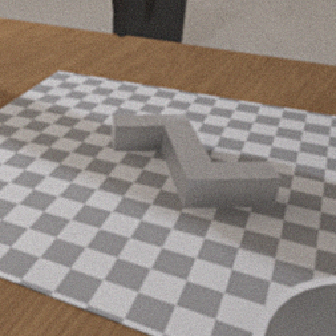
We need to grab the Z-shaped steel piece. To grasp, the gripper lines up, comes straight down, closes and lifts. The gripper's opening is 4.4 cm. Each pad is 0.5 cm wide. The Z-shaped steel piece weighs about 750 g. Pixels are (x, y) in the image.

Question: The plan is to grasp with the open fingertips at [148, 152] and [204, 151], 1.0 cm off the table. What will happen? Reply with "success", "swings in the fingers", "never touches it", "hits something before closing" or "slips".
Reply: success
